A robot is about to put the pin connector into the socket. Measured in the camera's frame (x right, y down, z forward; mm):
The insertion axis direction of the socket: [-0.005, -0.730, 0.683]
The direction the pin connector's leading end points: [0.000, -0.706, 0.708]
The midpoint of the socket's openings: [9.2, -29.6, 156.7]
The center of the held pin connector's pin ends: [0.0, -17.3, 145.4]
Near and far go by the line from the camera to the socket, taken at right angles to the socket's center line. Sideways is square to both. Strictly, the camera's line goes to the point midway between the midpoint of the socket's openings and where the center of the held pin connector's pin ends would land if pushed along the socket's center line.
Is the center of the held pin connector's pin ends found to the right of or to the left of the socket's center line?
left
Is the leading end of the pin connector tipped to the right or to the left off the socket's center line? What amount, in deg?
0.2° right
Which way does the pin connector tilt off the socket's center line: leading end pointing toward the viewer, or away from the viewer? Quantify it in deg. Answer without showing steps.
2.0° away
